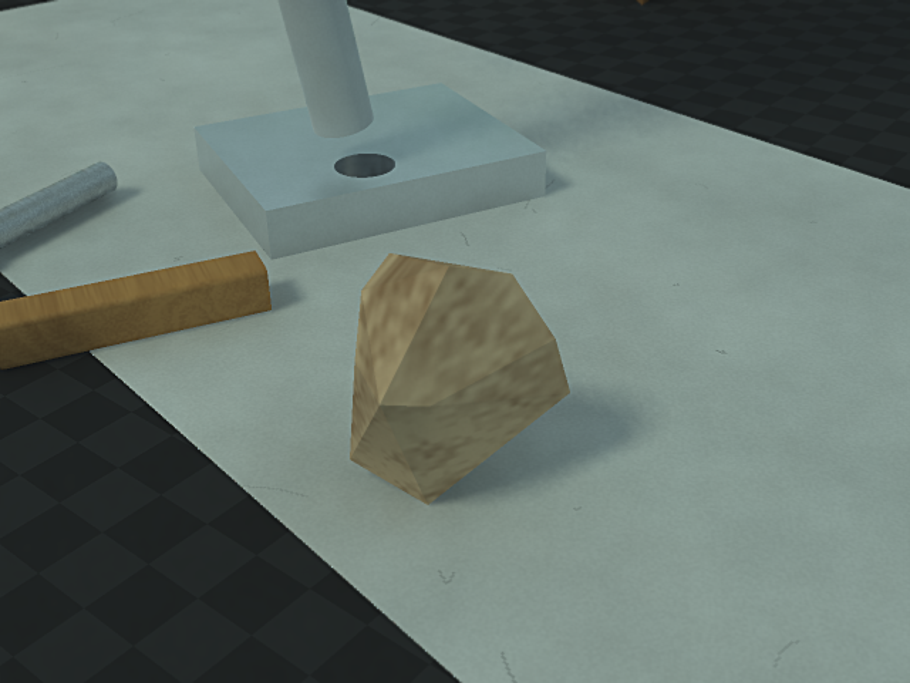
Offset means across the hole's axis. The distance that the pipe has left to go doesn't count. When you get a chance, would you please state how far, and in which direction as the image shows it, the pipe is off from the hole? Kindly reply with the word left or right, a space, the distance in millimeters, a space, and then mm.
left 5.1 mm
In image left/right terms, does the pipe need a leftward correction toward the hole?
No
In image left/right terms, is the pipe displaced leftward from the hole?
Yes
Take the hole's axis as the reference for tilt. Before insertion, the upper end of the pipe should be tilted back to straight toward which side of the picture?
Right
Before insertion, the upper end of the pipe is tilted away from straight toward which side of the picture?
Left
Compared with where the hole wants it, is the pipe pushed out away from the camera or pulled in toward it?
Pushed out
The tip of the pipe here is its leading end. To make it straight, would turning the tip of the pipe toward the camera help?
Yes
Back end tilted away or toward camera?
toward
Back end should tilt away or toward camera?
away
